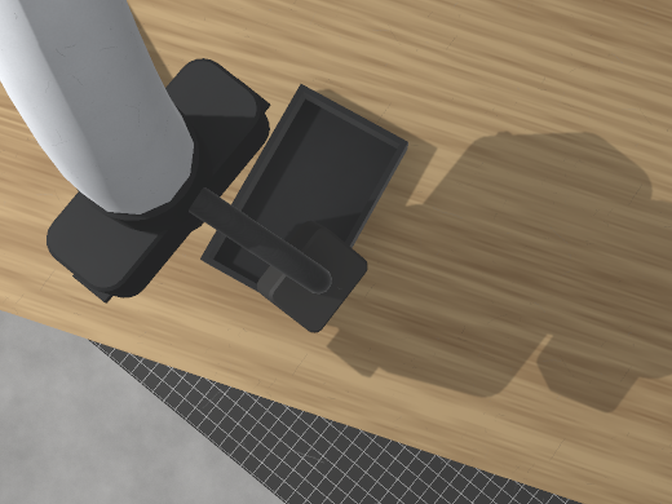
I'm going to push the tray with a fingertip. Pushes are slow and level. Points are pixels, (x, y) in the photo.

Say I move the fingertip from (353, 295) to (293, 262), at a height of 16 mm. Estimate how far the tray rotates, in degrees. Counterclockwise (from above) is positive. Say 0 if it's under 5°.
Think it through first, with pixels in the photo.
In the photo, it goes mostly left.
The center of mass is at (306, 203).
The push's line passes below the center of mass.
Pushing left, below the center of mass, turns it clockwise.
Answer: -19
